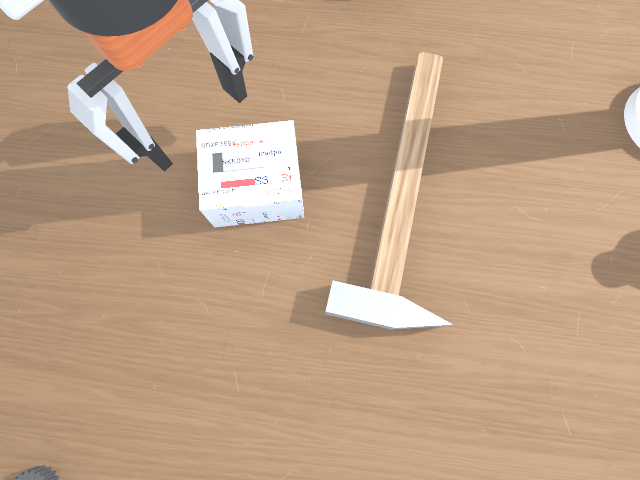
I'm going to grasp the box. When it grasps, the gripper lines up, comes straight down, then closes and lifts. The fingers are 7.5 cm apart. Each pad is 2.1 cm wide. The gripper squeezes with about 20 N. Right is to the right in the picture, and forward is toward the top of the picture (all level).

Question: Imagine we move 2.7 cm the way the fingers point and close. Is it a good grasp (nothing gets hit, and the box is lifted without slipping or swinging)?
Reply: No
